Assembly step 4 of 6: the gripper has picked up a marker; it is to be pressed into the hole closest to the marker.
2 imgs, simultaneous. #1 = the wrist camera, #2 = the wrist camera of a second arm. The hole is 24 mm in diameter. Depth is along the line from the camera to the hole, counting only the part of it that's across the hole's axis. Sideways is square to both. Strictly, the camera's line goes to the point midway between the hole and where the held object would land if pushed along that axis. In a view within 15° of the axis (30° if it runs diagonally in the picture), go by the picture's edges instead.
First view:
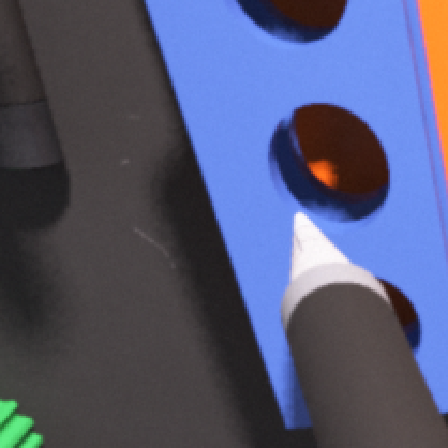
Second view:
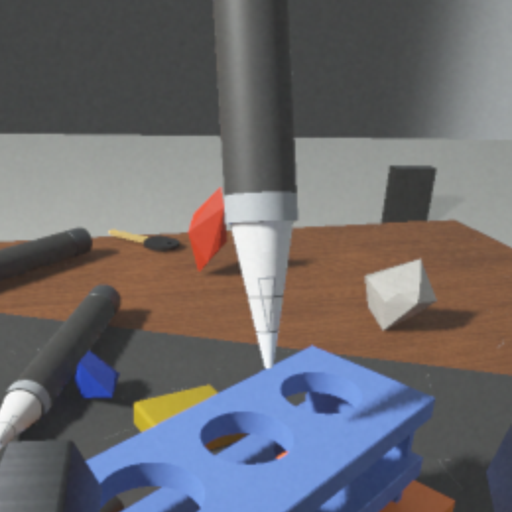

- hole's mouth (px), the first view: [329, 171]
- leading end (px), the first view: [299, 218]
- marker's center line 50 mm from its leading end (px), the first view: [354, 364]
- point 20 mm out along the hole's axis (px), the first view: [312, 200]
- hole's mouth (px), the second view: [247, 436]
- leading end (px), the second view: [269, 367]
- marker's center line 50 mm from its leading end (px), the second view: [258, 158]
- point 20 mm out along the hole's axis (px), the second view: [252, 367]
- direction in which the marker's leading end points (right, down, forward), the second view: [0.04, 0.99, 0.12]
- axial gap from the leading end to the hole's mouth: 20 mm
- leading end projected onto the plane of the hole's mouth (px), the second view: [263, 437]
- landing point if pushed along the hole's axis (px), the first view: [318, 187]
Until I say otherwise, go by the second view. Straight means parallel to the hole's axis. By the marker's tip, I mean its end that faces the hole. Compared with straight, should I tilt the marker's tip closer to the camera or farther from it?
Farther from the camera.
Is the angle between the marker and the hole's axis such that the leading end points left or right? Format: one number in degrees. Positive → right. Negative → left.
+8
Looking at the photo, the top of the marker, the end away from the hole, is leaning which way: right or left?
left
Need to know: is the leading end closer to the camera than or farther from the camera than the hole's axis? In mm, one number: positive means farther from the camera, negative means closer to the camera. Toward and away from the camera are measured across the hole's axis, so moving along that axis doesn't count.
0
